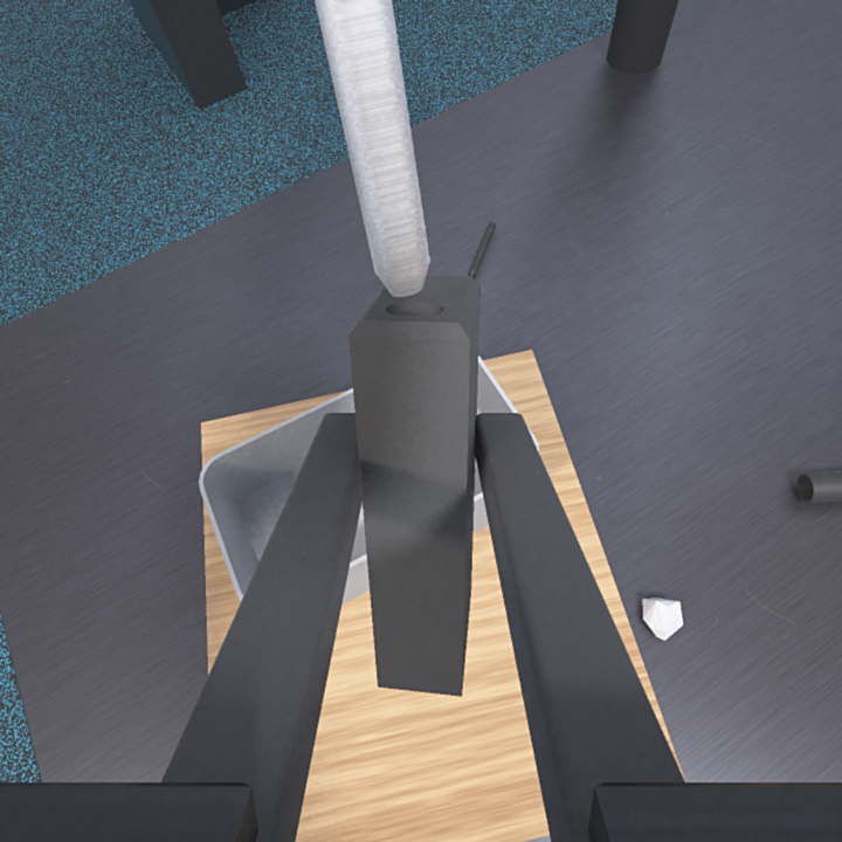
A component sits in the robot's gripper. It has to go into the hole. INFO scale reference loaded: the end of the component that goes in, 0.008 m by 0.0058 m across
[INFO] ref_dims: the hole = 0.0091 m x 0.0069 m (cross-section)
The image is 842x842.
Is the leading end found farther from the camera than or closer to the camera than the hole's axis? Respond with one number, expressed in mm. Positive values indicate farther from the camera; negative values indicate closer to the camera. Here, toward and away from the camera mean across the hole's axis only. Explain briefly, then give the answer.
Leading end at (406, 289), hole at (414, 308)
Gap along the axis ≈ 3.8 mm
Pushed straight in, it lands at (407, 314)
Its miss has a component of 5.1 px closer to the camera
Scale that way ≈ 2.06 px/mm
Offset = 5.1 / 2.06 = 2.5 mm
Answer: -2.5

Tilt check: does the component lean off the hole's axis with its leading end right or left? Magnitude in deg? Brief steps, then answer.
Leading end at (406, 289)
30 mm back along its center line: (363, 56)
If it were straight, that would be at (399, 48)
The difference has a component of 33.4 px left
At about 8.55 px/mm, that's 33.4 / 8.55 = 3.9 mm
Its back end leans asin(3.9 / 30) = 7° that way, so its leading end points right
Answer: Right, 7°

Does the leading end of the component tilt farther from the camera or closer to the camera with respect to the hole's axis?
Farther

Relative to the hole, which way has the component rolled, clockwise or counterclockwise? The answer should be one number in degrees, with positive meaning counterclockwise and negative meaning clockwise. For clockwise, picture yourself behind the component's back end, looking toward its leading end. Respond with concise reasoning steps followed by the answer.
Across its leading end, its midline runs from (391, 293) to (422, 285)
Matched to the hole, that would run from (390, 290) to (422, 288)
So it's rolled about 23° counterclockwise
Answer: 23

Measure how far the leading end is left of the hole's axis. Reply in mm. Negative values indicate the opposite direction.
1.1
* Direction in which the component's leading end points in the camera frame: [0.14, 0.72, 0.68]
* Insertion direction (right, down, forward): [0.02, 0.88, 0.47]
